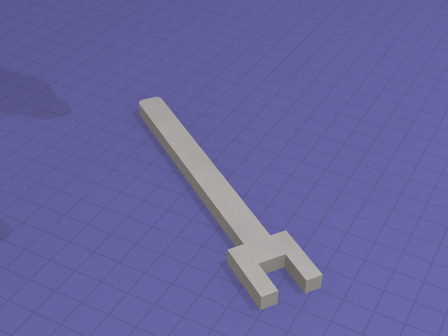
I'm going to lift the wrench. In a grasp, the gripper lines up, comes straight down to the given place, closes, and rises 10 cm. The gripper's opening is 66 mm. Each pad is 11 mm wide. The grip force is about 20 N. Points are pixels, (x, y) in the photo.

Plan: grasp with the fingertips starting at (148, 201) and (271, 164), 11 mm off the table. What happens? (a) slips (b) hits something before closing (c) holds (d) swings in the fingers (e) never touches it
e
